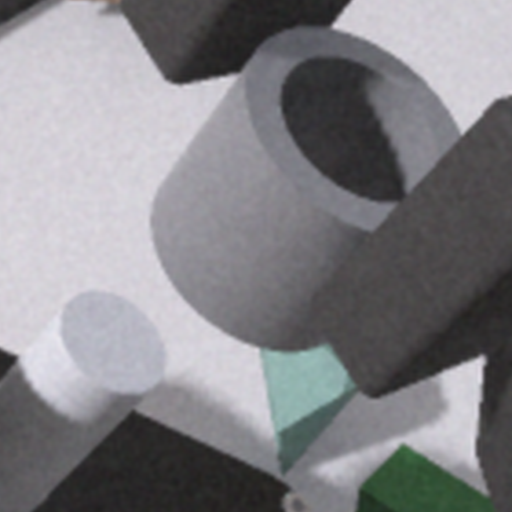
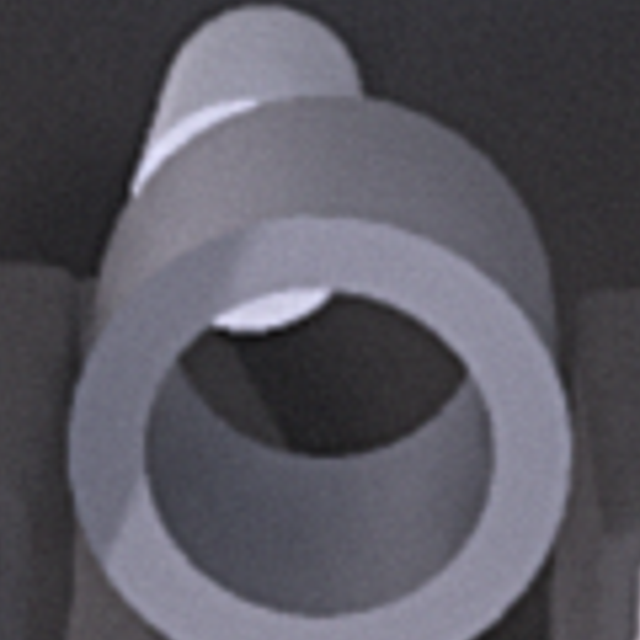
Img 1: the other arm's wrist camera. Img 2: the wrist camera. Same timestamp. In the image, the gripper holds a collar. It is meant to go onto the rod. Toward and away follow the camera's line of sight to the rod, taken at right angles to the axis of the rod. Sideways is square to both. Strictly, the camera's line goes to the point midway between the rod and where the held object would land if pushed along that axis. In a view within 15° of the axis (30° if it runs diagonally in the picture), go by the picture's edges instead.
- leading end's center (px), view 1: (256, 251)
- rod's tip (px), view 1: (114, 341)
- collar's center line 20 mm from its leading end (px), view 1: (359, 130)
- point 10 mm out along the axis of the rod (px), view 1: (159, 291)
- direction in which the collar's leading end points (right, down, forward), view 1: [-0.44, 0.53, 0.73]
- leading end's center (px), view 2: (325, 310)
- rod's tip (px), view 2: (246, 215)
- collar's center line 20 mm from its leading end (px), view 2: (319, 453)
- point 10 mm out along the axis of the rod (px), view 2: (241, 251)
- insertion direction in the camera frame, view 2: [0.01, -0.20, 0.98]
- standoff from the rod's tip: 24 mm
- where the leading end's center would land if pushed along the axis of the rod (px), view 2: (329, 218)
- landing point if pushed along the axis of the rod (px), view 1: (135, 377)
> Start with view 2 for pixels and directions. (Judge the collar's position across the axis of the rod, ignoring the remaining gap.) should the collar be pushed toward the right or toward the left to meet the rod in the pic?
toward the left
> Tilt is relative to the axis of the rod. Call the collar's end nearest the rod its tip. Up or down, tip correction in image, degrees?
Down 7°
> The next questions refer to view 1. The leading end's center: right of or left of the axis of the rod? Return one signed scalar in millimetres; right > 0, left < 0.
4
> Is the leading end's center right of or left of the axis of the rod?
right
